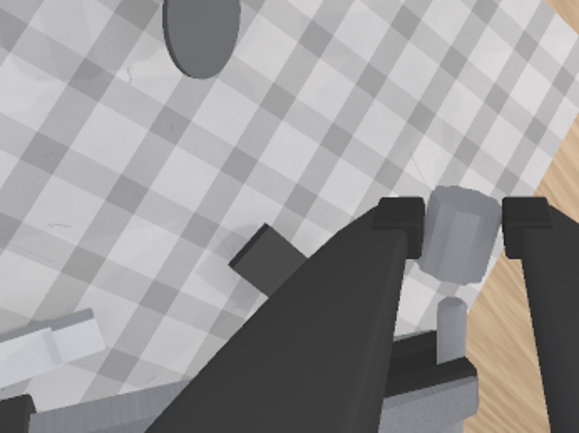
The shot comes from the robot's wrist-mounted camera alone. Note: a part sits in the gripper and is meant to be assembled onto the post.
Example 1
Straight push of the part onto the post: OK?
Not yet. Swing the part's rear end 13° left, pivoting on its leading end. Move the part 0.8 mm right and 3.2 mm away from the camera. Then push it straight on.
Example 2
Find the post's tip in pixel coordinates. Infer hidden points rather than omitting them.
(452, 301)
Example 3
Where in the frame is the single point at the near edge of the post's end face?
(452, 306)
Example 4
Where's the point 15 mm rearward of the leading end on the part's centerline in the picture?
(468, 201)
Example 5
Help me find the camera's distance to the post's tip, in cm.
15.5 cm
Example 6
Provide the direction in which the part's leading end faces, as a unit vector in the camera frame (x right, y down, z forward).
[-0.26, 0.90, 0.36]
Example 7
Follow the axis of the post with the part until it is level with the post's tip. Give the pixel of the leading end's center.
(448, 308)
